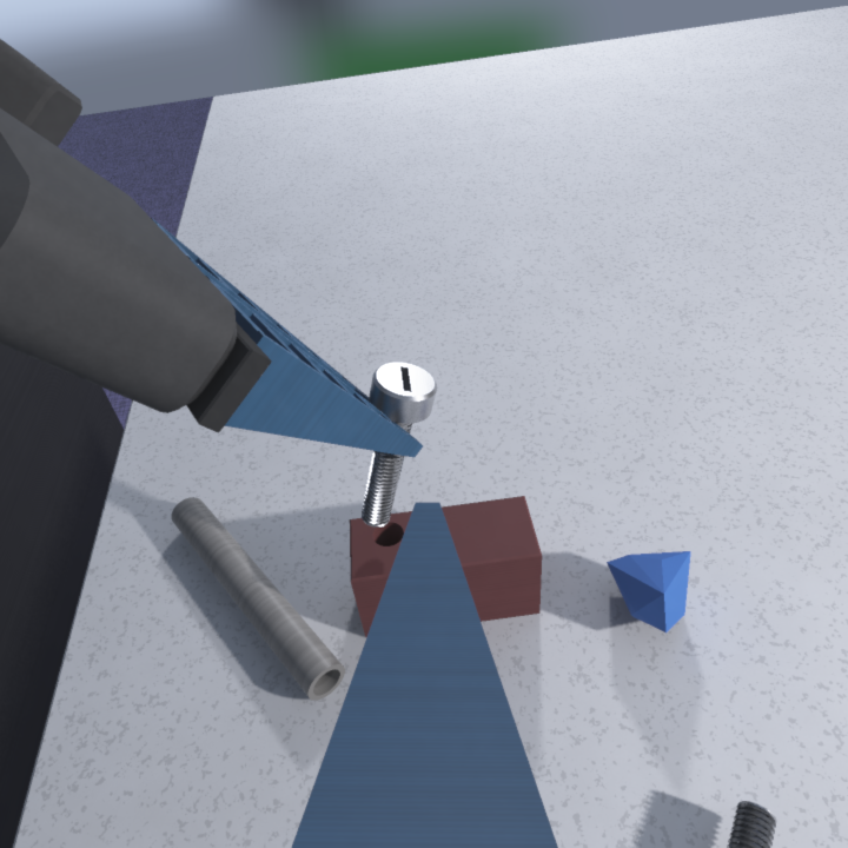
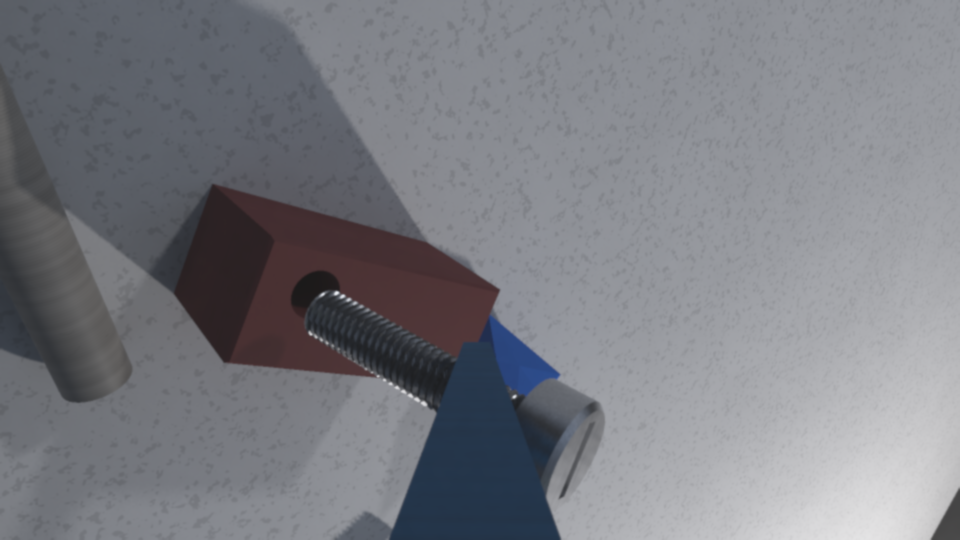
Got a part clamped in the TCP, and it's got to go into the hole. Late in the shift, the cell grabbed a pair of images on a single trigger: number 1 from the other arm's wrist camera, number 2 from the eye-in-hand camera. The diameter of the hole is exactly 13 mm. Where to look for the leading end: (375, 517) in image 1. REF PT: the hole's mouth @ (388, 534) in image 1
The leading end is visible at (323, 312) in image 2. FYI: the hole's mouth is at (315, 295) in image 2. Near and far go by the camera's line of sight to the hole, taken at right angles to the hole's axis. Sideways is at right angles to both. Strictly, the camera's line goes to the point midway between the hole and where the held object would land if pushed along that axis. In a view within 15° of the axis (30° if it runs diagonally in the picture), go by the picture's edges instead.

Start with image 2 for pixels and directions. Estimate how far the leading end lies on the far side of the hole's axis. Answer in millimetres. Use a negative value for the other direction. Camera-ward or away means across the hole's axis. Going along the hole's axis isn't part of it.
-3.4
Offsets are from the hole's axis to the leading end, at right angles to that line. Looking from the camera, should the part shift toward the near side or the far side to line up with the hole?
Far side
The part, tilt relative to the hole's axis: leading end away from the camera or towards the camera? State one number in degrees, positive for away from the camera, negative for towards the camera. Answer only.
-13.8
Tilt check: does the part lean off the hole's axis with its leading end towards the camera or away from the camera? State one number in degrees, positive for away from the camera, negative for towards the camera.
-13.8
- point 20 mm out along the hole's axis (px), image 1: (381, 501)
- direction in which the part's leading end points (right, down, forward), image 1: [-0.20, 0.79, 0.58]
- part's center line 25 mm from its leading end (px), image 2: (403, 359)
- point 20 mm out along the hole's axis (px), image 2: (354, 331)
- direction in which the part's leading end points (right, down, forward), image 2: [-0.79, -0.37, 0.49]
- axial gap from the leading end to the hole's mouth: 11.4 mm
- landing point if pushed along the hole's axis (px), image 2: (302, 292)
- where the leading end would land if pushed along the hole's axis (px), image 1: (379, 535)
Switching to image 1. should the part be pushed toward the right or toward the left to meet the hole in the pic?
toward the right
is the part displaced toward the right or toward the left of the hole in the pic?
toward the left
